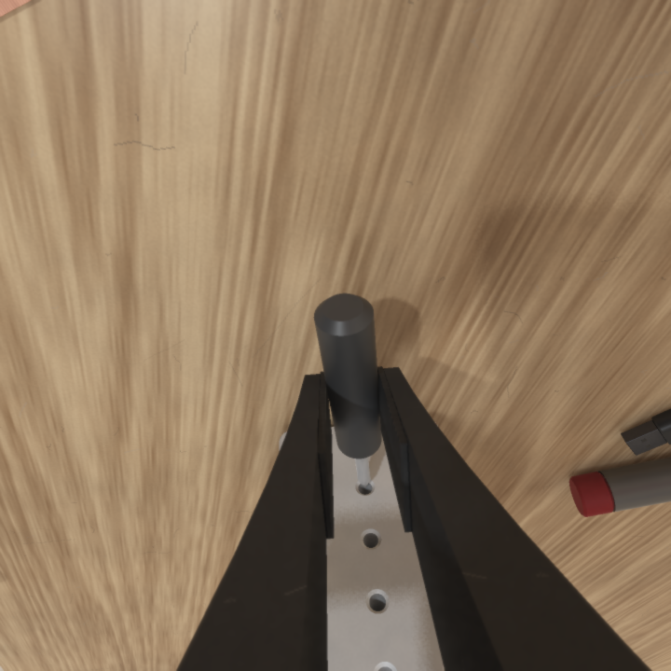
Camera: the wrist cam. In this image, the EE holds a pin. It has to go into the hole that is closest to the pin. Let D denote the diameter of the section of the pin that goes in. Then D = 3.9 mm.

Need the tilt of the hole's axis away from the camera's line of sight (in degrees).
30 deg
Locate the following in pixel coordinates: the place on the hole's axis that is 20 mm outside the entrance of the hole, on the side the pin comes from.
[363, 449]
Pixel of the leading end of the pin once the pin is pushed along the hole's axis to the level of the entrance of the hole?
[365, 487]
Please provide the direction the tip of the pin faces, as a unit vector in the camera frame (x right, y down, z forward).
[0.10, 0.69, 0.72]
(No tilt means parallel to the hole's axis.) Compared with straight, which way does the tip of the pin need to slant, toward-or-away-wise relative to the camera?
Toward the camera
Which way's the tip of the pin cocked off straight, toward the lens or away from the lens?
Away
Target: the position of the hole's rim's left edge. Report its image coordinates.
[358, 487]
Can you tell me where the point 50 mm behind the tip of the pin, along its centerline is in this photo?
[353, 389]
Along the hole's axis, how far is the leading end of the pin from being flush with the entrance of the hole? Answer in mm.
0.2 mm
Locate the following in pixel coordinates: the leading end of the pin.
[365, 487]
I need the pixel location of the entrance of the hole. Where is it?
[365, 486]
